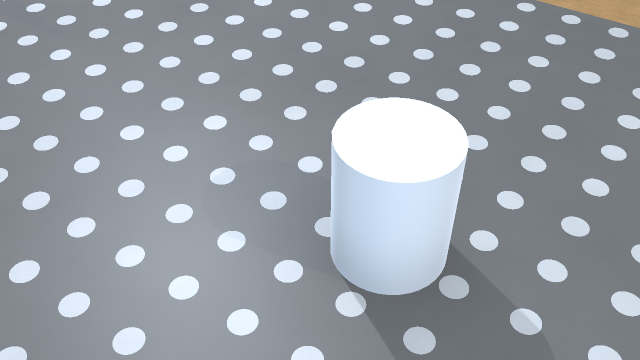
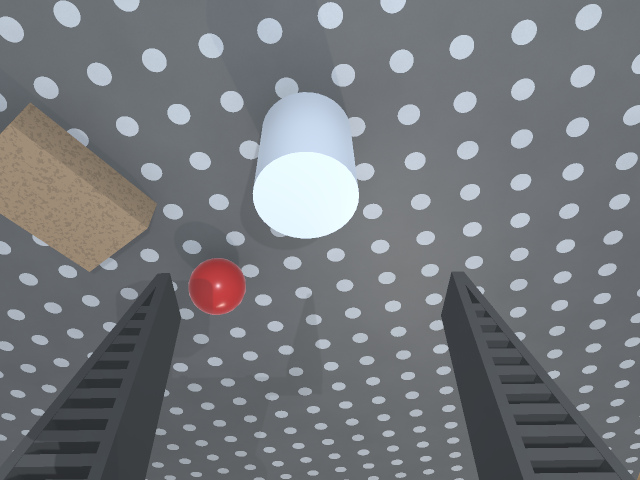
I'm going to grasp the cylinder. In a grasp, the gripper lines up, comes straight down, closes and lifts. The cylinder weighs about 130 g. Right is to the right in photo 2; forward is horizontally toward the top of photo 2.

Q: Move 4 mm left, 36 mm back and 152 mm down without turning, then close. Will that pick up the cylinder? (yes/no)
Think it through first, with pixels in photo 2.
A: Open fingertips: (238, 134) and (370, 134)
Their height above the table: 32 mm
Way in: clear.
The fingers overlap it by 33 mm from their tips.
Width at the pads: 50 mm
Once gripped, the pads press on it about 20° from head-on.
Weight: about 130 g
Center of mass: (306, 163), 18 mm horizontally from the middle of where it's gripped
The pads can hold that.
Answer: yes

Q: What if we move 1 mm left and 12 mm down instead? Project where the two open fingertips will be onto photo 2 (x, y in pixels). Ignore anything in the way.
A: (182, 263) and (435, 262)

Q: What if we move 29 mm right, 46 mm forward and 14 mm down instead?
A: (282, 102) and (595, 101)

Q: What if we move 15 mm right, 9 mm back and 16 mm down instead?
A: (244, 275) and (481, 273)

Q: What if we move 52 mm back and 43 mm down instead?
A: (222, 308) and (402, 306)

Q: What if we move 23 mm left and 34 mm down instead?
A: (123, 216) and (350, 215)

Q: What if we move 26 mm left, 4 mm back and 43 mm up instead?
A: (2, 471) and (356, 467)

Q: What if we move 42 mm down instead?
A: (202, 200) and (419, 199)

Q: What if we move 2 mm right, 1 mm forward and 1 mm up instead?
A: (182, 295) and (456, 293)
